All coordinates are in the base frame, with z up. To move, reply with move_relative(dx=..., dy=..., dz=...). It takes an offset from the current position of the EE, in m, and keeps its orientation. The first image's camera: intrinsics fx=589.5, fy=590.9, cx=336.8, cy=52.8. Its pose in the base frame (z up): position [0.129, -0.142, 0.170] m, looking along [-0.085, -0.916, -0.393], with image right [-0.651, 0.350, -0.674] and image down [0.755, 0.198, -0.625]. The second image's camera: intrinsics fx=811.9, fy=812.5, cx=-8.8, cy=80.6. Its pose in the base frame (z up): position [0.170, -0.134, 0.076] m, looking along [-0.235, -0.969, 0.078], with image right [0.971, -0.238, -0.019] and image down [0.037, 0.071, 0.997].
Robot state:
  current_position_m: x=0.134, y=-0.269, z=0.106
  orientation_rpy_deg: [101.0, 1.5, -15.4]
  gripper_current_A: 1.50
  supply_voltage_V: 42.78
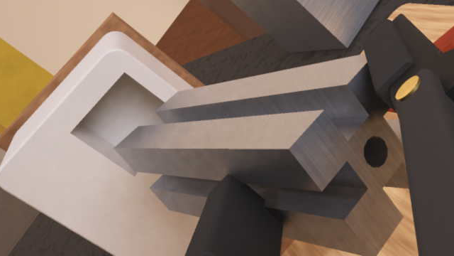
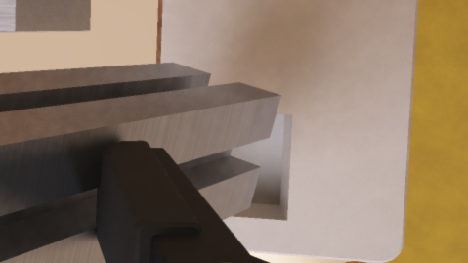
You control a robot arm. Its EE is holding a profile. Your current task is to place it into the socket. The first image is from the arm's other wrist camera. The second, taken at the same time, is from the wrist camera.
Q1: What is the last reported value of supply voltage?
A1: 42.78 V
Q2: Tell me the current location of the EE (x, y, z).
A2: x=0.134, y=-0.269, z=0.106
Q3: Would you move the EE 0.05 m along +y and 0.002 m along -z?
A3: move_relative(dx=0.000, dy=0.050, dz=-0.002)
